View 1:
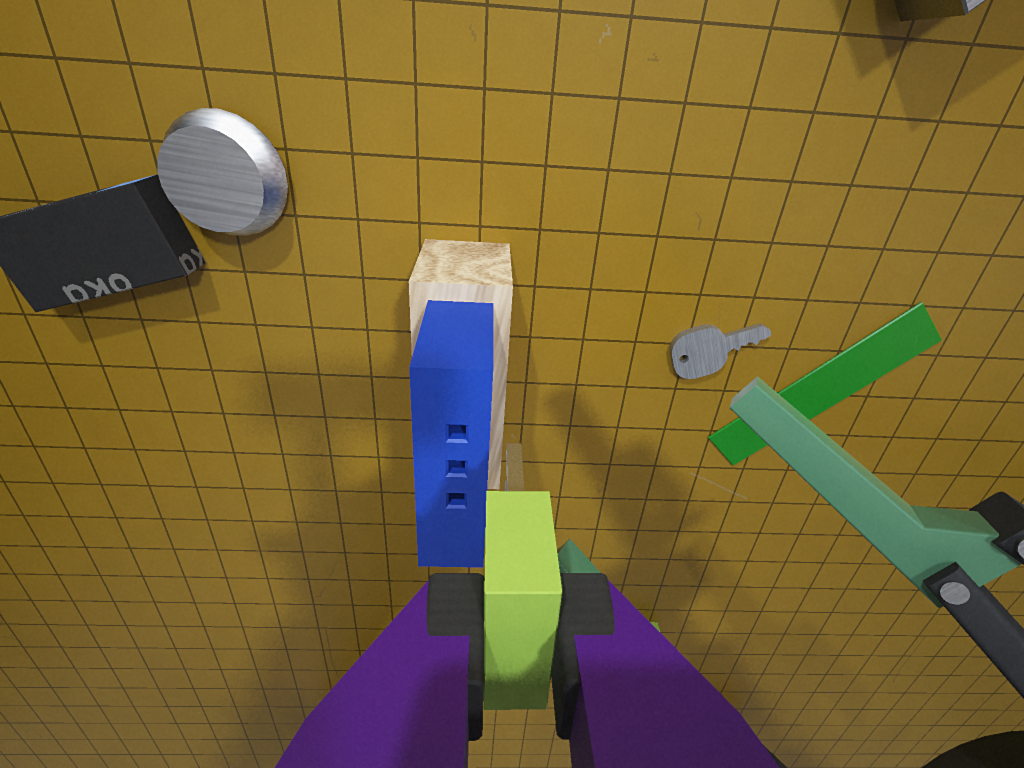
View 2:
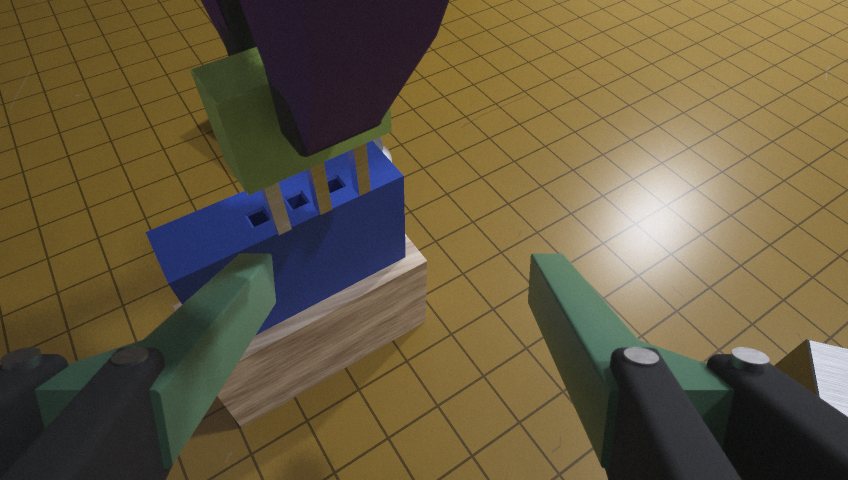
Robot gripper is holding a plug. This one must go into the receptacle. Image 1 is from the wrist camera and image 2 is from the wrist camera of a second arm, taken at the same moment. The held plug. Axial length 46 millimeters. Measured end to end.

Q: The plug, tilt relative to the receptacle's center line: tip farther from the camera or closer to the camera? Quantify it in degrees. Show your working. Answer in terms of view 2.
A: If it were straight, the plug would be seen about 42° from end-on
It's seen about 42° from end-on
Its back end leans 42 - 42 = 0°
=> 0°
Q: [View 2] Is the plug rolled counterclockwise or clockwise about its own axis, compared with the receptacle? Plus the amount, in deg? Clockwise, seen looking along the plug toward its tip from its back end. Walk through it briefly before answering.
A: Across its tip, its midline runs from (276,230) to (367,186)
Matched to the receptacle, that would run from (275,229) to (368,187)
So it's rolled about 2° counterclockwise
=> counterclockwise, 2°
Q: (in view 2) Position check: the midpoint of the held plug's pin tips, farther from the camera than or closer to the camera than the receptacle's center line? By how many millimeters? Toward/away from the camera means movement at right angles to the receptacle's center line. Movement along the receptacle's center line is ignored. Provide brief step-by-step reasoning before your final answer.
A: View 2: tip at (323,208), receptacle at (296,199)
View 1: tip at (511,485), receptacle at (456,468)
Let g be the gap along the axis, d the offset away from view 2's camera, and s the offset to the right in view 2
s ≈ 6.7 mm
In view 2 it looks -3.7 mm out along the axis: 0.69 g + 0.72 d - 0.02 s = -3.7
In view 1 it looks 14.7 mm across the axis (right is positive): -0.97 d + 0.22 s = 14.7
Solving: g = 9.1 mm, d = -13.6 mm
=> closer, 13.6 mm
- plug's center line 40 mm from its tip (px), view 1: (517,625)
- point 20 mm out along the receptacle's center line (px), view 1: (451,522)
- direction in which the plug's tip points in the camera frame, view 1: [-0.03, -0.52, 0.85]
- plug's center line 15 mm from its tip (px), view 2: (315,167)
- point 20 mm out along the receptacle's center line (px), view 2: (283,148)
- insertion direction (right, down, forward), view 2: [-0.01, 0.62, 0.79]
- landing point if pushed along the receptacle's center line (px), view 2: (327,229)
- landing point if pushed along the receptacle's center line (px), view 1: (511,463)
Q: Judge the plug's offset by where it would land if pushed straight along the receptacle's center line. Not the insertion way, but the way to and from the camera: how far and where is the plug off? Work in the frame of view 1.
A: 2.4 mm too close to the camera
